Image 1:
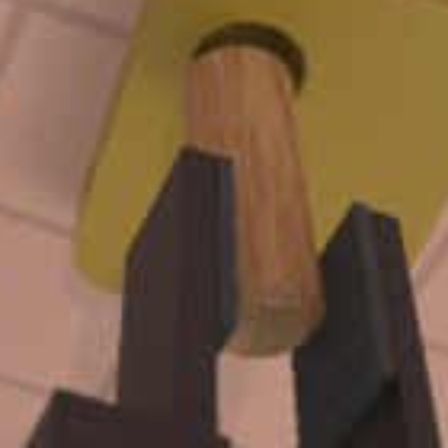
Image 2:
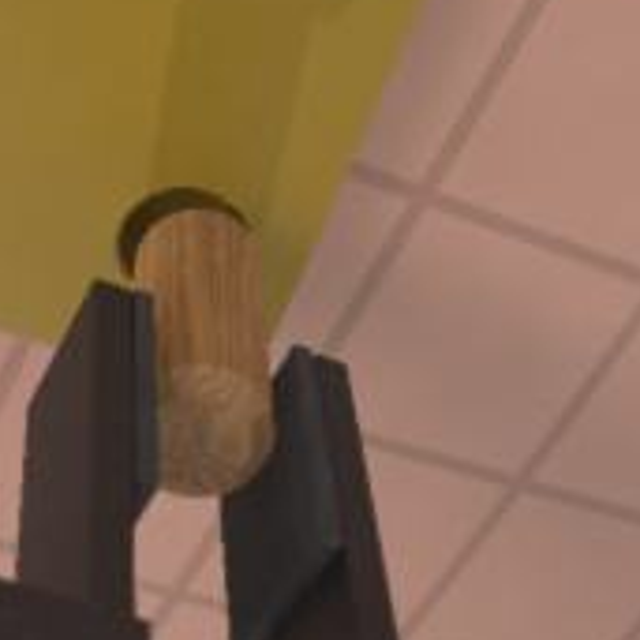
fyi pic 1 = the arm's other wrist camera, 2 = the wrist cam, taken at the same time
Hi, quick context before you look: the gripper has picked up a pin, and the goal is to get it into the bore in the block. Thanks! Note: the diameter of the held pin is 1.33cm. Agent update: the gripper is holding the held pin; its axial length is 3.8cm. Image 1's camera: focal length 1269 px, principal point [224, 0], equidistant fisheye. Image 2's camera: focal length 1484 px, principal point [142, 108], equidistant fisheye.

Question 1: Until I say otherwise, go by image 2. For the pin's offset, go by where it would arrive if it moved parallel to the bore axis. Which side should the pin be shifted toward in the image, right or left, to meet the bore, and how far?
Left, 1.5 mm

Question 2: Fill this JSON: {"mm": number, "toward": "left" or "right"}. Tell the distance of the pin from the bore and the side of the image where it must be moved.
{"mm": 1.5, "toward": "left"}

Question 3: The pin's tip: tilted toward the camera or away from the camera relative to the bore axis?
away

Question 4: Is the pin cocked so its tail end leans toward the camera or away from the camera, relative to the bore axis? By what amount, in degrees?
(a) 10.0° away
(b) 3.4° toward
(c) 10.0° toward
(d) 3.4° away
c

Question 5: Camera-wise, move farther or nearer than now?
Nearer

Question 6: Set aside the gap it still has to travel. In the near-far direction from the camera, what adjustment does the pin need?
Move it nearer the camera.

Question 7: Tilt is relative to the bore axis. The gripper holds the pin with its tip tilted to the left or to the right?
The tip is tilted to the right.

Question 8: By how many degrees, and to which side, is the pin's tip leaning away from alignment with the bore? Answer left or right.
3.0 degrees, right

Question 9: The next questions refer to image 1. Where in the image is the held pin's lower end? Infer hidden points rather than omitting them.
[235, 76]

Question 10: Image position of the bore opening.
[248, 72]

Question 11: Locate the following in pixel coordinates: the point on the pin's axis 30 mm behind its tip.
[255, 272]

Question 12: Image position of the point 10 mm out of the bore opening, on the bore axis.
[249, 119]

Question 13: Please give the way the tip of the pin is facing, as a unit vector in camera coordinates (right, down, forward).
[-0.06, -0.64, 0.77]

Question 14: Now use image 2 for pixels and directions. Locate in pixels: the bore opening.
[182, 245]

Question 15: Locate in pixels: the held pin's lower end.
[198, 260]

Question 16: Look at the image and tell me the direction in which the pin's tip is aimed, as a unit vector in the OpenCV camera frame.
[0.04, -0.32, 0.95]

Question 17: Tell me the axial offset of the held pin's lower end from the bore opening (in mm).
1.9 mm

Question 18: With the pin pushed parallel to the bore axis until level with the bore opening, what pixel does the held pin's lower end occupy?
[197, 250]

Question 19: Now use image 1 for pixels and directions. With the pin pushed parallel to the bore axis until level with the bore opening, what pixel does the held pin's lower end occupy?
[235, 68]

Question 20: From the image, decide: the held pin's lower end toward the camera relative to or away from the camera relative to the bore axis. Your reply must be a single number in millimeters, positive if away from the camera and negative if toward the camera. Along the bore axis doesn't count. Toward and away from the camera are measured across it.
-0.7
